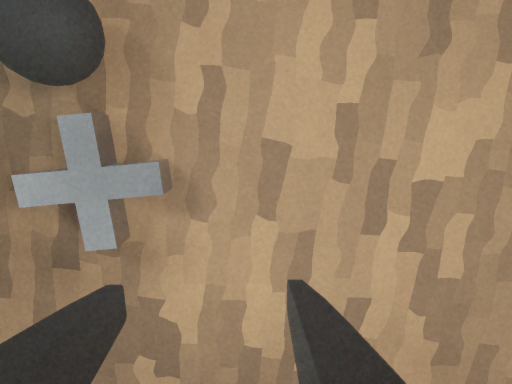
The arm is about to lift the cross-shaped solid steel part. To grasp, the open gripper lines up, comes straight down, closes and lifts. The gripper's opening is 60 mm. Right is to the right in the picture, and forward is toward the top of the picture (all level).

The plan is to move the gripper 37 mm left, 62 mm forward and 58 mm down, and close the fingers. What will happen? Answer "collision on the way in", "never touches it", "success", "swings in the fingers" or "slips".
collision on the way in

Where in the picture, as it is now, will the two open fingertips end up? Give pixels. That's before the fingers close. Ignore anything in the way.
(90, 131) and (205, 128)
